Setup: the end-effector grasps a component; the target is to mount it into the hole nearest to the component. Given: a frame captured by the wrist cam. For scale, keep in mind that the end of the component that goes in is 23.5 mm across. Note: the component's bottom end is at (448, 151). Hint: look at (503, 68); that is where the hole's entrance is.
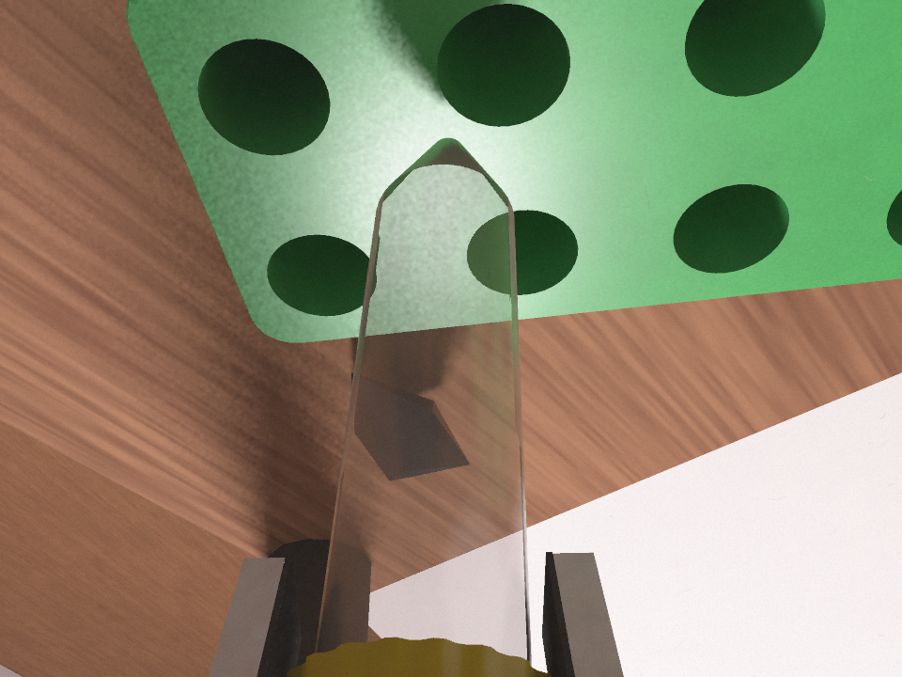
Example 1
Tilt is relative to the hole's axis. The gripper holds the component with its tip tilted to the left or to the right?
The tip is tilted to the right.
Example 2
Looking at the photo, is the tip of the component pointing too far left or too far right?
It's pointing too far right.
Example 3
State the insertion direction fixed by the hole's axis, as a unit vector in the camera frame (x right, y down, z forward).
[-0.02, -0.72, 0.70]
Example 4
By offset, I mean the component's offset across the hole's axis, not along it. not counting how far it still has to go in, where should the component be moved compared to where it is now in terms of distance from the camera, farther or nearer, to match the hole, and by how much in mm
nearer, 10.4 mm
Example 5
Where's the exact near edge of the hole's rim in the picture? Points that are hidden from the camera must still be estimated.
(500, 4)
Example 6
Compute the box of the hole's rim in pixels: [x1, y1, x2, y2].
[436, 3, 570, 126]
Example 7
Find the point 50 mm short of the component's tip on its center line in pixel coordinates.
(438, 346)
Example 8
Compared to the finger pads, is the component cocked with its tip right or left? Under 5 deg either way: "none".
none
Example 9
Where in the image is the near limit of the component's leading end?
(447, 137)
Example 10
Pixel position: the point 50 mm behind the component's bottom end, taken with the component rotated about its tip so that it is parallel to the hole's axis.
(453, 346)
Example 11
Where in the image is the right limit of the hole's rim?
(570, 63)
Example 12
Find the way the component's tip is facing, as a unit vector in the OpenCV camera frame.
[0.03, -0.72, 0.69]
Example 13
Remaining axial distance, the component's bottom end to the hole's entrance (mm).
10.0 mm
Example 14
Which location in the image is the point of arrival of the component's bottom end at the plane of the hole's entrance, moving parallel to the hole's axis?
(447, 122)
